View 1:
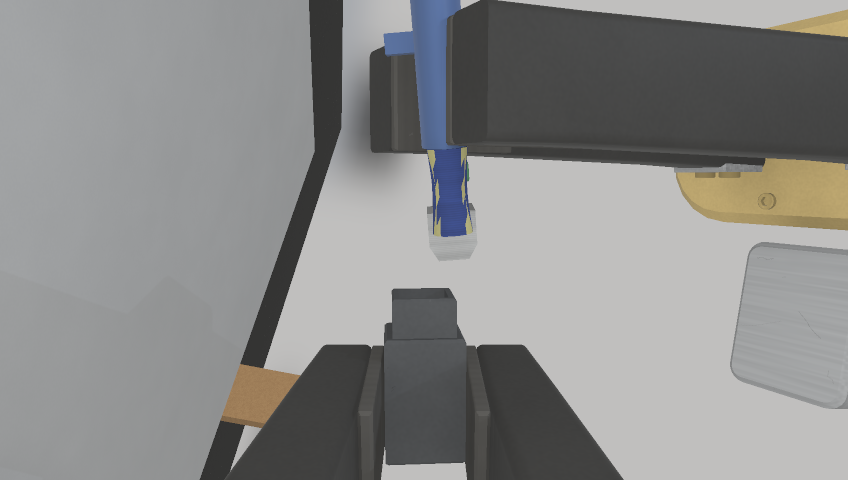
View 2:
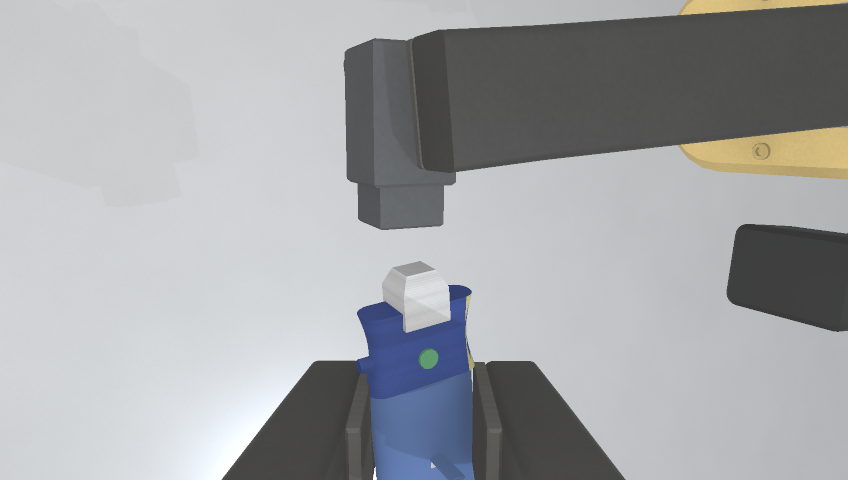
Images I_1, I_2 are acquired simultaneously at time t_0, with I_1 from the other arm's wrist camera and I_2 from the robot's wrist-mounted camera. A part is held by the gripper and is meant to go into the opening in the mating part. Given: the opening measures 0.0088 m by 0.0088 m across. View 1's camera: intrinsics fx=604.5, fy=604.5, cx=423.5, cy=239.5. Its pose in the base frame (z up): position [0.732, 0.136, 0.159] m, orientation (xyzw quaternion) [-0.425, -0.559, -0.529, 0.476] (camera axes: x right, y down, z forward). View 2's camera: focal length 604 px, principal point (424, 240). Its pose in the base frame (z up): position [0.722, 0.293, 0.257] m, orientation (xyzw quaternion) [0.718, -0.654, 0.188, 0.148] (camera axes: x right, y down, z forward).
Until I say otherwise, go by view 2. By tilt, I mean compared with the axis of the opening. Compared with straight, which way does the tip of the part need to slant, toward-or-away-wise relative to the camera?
Away from the camera

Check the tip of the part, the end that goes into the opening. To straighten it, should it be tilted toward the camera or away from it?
Away from it

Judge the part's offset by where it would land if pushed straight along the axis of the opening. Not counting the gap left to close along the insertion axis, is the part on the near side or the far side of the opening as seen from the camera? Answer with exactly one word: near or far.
near

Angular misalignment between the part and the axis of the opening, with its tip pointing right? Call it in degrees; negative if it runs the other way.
-4

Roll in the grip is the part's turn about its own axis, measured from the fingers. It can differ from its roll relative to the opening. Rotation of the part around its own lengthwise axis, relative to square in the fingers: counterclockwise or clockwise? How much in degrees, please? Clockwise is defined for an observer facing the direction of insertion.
clockwise, 28 deg

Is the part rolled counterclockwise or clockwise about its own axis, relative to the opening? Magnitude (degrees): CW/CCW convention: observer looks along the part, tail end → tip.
clockwise, 4 deg

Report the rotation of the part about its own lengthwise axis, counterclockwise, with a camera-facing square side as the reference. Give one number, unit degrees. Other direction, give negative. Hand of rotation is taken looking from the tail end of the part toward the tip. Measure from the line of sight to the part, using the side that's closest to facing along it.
-26

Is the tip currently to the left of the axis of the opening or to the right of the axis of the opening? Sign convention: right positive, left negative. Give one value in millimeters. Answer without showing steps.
+2

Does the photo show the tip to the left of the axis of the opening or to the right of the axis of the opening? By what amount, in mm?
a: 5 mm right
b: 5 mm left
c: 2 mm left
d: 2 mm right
d

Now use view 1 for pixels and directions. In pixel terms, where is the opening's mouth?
(422, 293)

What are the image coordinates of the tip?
(453, 256)

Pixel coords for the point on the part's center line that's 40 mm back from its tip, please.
(437, 29)

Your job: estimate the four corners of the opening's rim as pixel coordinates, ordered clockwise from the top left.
(398, 289), (444, 288), (448, 297), (399, 298)

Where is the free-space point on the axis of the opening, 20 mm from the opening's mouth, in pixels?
(422, 184)

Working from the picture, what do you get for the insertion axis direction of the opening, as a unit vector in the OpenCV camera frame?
[0.01, 0.99, 0.10]

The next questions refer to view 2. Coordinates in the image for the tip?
(413, 268)

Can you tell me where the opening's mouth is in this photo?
(399, 223)

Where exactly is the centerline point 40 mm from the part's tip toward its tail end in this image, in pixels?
(427, 469)

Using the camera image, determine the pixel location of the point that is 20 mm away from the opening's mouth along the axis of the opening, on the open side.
(400, 333)

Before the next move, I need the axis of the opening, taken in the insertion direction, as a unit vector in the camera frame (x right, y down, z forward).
[0.00, -0.98, -0.18]

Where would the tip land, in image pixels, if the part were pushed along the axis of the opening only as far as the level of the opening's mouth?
(413, 228)

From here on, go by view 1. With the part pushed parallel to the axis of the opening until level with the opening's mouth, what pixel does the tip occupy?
(453, 293)

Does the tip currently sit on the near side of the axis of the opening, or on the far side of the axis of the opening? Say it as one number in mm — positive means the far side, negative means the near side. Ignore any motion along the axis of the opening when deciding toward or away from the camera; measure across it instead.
0
